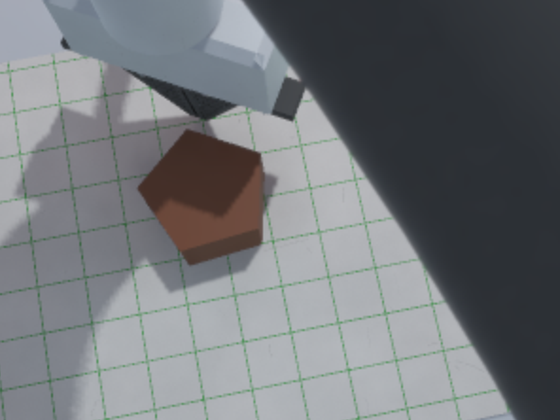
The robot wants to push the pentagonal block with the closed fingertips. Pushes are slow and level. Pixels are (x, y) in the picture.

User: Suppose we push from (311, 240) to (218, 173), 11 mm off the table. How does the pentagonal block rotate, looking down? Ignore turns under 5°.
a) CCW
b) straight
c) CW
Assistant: a
